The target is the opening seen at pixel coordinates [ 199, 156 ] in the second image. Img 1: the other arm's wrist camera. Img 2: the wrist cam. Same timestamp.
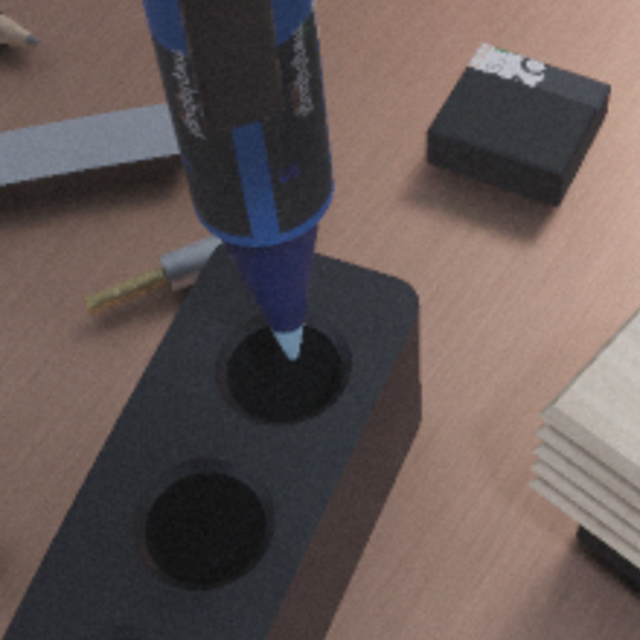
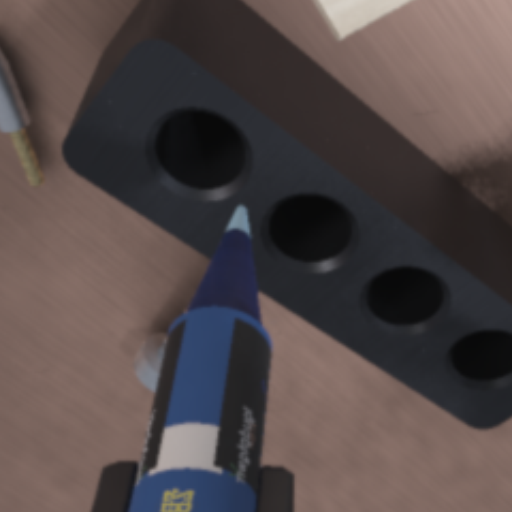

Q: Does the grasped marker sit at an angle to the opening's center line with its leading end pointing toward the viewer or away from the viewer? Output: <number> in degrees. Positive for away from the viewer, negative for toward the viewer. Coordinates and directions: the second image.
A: -0.2

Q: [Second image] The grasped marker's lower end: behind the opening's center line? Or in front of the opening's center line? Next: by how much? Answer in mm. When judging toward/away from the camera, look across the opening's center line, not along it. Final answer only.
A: in front, 3 mm

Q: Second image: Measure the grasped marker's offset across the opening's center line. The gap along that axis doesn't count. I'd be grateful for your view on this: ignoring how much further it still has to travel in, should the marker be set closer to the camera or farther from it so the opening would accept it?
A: farther

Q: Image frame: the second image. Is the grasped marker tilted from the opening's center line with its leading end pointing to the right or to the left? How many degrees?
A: left, 0.2 degrees

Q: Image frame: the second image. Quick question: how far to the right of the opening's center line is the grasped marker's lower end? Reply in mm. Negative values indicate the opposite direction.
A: 11
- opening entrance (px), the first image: (282, 365)
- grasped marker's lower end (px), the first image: (292, 354)
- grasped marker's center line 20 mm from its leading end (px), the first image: (278, 276)
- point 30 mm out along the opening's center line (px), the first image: (262, 259)
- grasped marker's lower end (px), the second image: (241, 209)
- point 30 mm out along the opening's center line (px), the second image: (179, 241)
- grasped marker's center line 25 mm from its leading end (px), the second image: (228, 292)
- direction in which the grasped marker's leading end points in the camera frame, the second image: [0.00, -0.73, 0.68]
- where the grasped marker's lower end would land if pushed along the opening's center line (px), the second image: (250, 155)
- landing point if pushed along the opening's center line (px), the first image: (304, 418)
